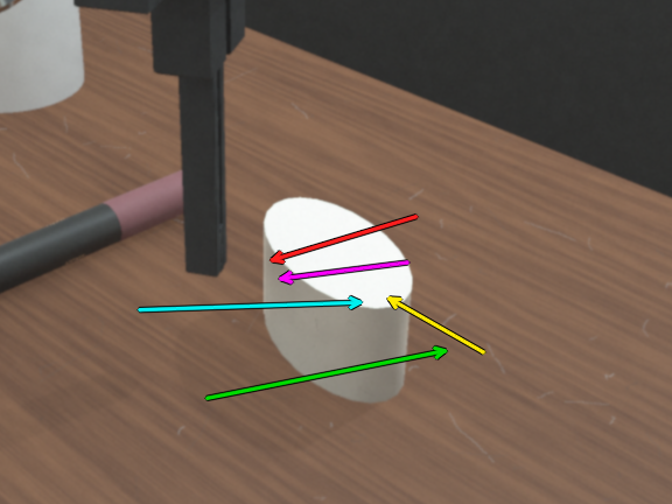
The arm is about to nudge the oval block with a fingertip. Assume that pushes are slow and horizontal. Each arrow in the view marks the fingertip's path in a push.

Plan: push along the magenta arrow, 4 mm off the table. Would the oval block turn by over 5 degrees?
Yes

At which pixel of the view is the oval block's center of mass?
[333, 295]

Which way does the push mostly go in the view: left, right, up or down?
left

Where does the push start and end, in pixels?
From [407, 262] to [281, 278]
